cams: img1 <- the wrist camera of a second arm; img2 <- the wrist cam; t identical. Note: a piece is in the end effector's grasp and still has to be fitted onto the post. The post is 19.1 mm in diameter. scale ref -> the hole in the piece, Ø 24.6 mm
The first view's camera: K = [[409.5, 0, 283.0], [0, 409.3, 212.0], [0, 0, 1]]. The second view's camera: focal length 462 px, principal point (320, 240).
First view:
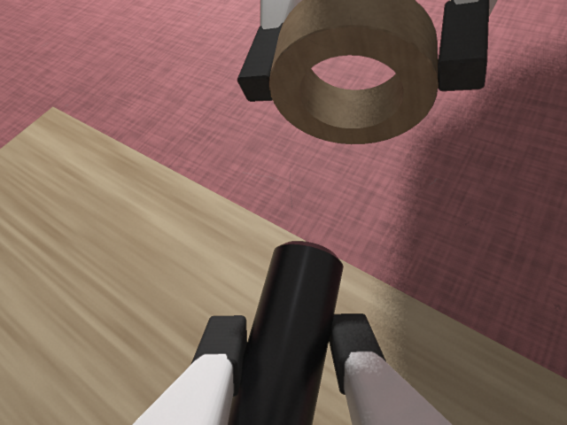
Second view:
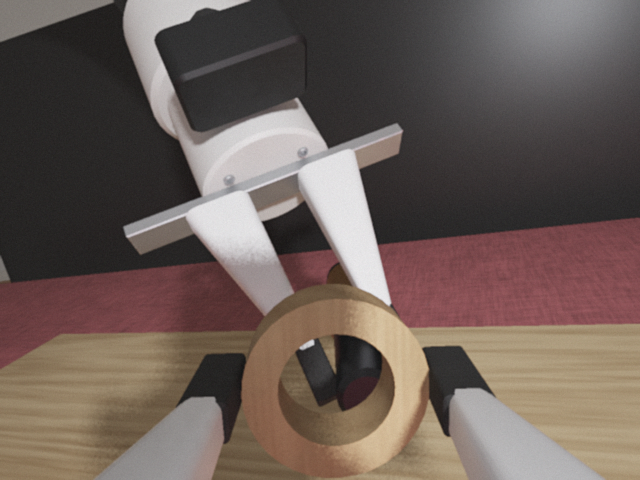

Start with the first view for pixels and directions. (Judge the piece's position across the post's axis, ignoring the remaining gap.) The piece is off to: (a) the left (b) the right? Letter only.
b
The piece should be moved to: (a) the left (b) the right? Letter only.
a
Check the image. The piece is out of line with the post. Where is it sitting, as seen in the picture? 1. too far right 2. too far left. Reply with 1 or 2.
1
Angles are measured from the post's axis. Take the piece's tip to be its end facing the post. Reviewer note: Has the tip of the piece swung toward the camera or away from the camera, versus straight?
The tip has swung 2° away from the camera.
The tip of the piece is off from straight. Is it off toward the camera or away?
away
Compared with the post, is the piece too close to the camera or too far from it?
Too close
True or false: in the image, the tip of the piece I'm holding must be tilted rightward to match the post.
False
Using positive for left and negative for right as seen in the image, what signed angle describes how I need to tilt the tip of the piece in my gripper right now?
6°
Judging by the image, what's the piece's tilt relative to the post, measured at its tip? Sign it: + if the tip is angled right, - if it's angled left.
6°
